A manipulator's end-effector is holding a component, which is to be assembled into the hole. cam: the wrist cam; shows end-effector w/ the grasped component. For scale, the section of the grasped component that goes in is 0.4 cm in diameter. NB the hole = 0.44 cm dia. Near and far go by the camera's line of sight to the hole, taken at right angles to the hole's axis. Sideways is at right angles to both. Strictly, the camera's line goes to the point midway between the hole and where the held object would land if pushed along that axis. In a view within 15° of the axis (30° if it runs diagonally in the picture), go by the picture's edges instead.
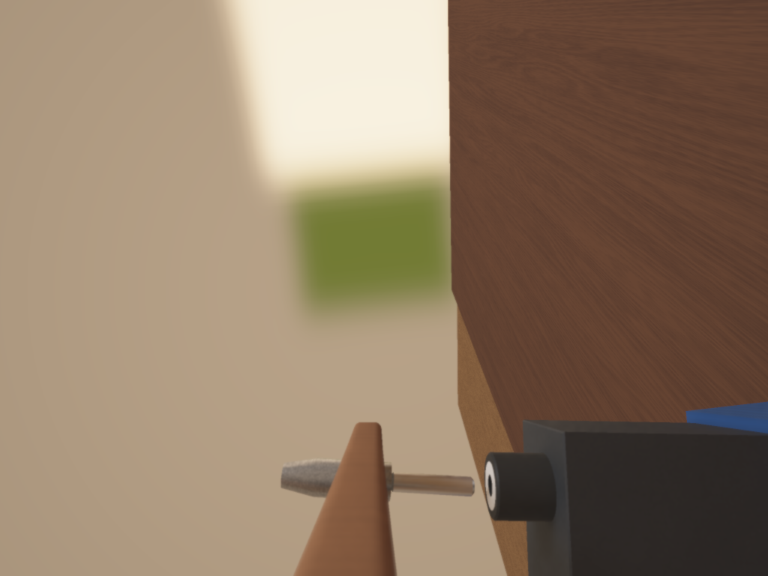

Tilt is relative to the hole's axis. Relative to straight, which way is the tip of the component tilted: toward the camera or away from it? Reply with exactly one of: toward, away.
away

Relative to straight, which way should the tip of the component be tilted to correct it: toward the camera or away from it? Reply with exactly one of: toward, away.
toward

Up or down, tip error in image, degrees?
Down 2°

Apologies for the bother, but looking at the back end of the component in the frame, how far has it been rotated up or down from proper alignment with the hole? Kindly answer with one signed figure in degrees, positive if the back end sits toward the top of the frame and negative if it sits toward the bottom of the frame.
+2°

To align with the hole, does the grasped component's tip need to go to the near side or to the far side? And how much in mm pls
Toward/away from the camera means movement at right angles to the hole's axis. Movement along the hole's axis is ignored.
Near side, 2.5 mm

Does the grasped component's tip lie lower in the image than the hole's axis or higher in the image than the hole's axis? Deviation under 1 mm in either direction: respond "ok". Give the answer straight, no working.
ok

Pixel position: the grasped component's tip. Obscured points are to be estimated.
x=473, y=486

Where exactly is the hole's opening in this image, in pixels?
x=490, y=485

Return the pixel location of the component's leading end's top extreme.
x=473, y=479

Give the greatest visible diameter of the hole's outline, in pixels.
23 px

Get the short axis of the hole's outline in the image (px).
4 px

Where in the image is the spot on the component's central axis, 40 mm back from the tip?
x=287, y=475

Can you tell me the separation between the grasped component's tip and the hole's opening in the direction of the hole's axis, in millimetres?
3.2 mm

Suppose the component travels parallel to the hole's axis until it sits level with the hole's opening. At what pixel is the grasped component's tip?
x=488, y=487

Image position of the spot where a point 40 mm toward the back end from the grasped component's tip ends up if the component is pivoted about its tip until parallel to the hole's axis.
x=288, y=483
